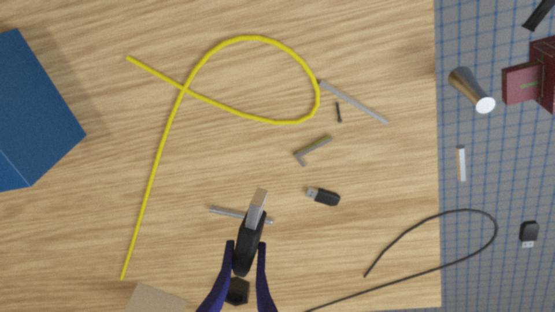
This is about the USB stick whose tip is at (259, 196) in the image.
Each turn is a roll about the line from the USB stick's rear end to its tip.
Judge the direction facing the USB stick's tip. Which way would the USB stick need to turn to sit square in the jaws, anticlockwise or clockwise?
Anticlockwise

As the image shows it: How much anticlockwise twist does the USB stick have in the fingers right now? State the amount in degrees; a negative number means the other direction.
-12

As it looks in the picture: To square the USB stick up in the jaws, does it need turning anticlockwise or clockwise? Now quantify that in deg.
Anticlockwise, 12°
